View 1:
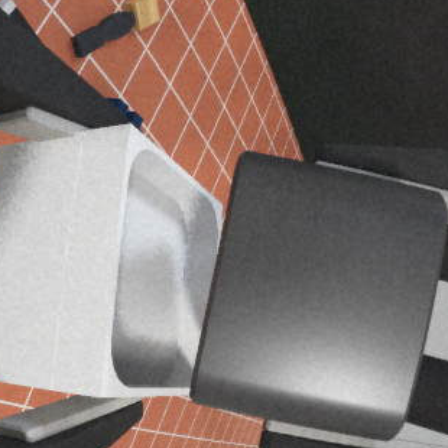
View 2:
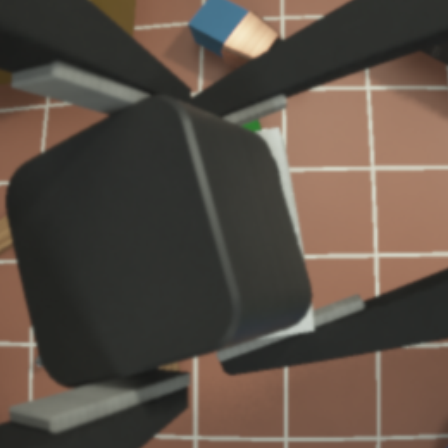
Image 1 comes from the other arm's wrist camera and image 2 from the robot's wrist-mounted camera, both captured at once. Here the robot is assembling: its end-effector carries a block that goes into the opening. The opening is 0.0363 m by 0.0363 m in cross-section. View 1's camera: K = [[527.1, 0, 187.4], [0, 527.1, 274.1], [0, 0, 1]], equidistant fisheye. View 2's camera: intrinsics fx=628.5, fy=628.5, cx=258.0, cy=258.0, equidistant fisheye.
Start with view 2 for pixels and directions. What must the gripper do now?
Tilt the block's back end 19° to the right and 5° toward the bottom of the picture, pivoting on its leading end. Turn it 9° clockwise, as seen from its back end. Shift the block 2.9 mm to the left and 0.6 mm toward the bottom of the picture. Then slide it straight in.
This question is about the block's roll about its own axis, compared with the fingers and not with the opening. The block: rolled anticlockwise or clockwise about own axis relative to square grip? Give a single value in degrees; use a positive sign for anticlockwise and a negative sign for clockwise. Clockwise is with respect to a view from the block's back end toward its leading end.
18
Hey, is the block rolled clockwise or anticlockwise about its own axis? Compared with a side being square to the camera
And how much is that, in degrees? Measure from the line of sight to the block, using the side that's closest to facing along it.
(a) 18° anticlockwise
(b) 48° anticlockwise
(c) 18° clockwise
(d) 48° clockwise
a
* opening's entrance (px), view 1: (175, 279)
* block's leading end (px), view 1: (221, 276)
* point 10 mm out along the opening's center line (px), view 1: (231, 280)
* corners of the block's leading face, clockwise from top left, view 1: (238, 145), (244, 190), (208, 364), (185, 405)
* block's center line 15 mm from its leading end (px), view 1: (315, 296)
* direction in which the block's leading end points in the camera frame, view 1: [-0.97, -0.20, 0.13]
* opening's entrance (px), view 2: (195, 247)
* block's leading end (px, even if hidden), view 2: (203, 248)
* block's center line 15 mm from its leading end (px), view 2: (156, 248)
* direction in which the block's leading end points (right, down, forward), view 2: [0.40, -0.01, 0.92]
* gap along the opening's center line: 9.3 mm
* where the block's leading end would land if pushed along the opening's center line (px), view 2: (210, 244)
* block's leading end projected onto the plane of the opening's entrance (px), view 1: (167, 276)
